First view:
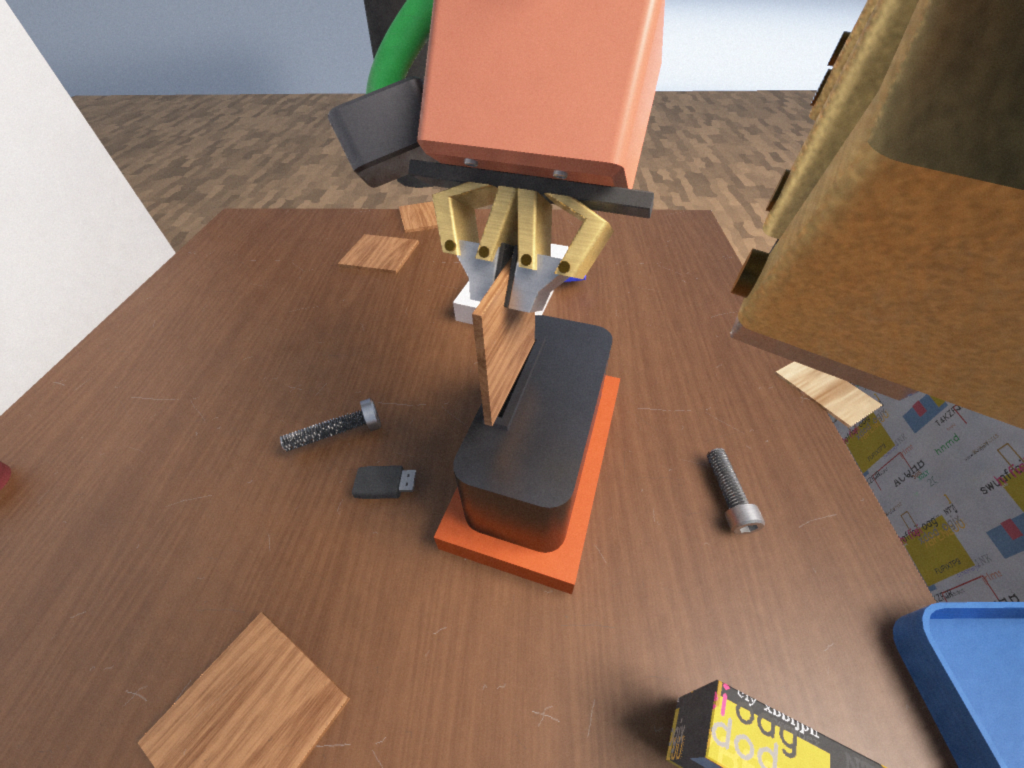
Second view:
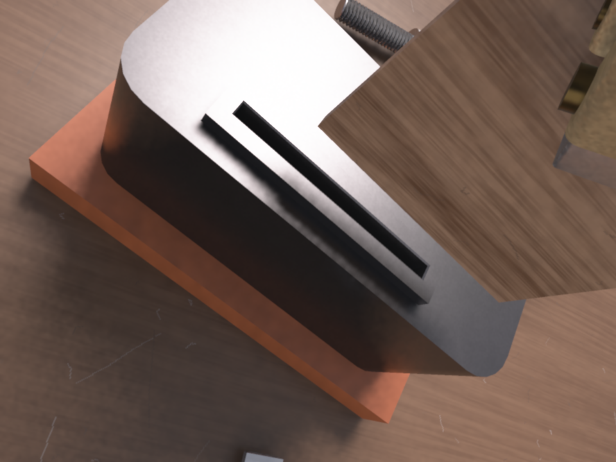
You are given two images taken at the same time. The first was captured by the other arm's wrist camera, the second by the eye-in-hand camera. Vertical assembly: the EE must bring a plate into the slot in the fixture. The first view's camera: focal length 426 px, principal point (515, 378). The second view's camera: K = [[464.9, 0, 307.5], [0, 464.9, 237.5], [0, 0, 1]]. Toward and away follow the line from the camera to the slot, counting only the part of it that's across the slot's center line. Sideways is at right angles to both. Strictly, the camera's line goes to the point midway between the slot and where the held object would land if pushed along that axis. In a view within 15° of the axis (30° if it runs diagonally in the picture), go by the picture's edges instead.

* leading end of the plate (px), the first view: (511, 379)
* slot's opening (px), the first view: (516, 373)
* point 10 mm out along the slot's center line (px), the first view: (516, 361)
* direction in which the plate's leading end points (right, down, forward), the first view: [0.02, 0.68, 0.74]
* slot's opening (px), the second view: (338, 195)
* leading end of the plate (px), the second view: (416, 214)
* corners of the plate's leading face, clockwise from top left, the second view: (325, 115), (502, 290), (498, 302), (316, 126)
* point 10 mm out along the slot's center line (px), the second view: (361, 182)
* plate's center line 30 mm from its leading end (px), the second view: (527, 170)
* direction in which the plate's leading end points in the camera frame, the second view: [-0.47, 0.22, 0.86]
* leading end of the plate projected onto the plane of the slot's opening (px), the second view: (385, 226)
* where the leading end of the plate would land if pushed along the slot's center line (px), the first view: (512, 394)
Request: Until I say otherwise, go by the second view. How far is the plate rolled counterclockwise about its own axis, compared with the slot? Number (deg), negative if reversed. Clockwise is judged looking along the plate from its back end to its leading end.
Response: -2
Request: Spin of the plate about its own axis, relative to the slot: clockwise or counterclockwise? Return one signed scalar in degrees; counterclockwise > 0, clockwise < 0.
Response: -2
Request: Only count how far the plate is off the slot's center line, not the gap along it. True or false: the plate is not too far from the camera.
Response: False
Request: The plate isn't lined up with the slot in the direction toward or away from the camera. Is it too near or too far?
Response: Too far
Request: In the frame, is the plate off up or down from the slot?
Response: down
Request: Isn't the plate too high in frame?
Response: No
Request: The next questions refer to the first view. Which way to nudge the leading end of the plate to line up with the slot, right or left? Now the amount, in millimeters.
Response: right, 2.8 mm
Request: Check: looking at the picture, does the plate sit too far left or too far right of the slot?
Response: Too far left
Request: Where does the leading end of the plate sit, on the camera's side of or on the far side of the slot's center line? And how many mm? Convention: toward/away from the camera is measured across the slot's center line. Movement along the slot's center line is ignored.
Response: camera's side, 15.1 mm
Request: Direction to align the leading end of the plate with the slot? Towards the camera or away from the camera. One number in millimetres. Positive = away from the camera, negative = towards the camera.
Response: 15.1
